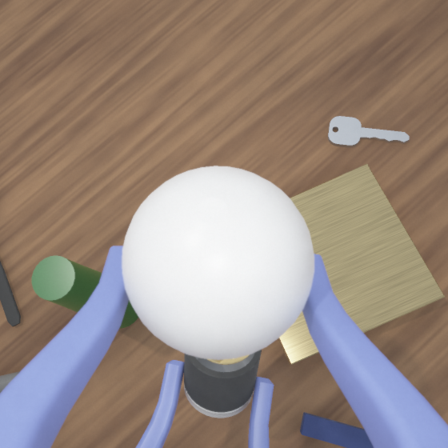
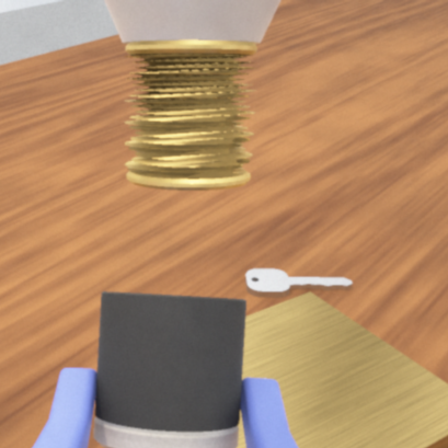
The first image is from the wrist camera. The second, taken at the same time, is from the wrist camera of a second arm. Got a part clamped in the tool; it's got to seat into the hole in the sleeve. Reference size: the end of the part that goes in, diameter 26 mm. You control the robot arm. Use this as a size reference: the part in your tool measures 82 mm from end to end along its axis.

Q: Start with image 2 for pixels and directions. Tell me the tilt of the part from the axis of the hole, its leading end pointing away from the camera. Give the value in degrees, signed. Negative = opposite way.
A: 18.5
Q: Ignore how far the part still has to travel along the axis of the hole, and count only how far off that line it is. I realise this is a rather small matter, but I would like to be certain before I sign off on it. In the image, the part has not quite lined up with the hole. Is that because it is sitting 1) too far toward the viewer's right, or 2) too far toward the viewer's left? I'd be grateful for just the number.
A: 1
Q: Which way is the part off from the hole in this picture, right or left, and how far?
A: Right, 1.6 mm
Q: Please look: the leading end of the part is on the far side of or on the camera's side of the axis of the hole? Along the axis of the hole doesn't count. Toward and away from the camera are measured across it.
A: camera's side
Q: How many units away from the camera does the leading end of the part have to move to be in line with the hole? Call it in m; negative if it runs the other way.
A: 0.0110
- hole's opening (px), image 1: x=223, y=343
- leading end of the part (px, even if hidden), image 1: x=225, y=331
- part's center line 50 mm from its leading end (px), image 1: x=218, y=272
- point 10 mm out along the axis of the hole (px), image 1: x=224, y=328
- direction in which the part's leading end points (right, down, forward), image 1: [0.08, 0.53, 0.85]
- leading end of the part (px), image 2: x=187, y=181
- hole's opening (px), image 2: x=173, y=295
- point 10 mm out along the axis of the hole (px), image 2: x=176, y=250
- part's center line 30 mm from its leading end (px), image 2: x=191, y=20
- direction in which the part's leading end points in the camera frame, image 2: [0.00, 0.94, 0.34]
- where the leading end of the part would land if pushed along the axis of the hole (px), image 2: x=181, y=295
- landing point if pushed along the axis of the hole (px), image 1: x=221, y=366
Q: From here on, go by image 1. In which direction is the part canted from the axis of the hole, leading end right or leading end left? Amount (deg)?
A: right, 4.2 degrees
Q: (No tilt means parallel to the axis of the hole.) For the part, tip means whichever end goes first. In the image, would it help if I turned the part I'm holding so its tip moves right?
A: No
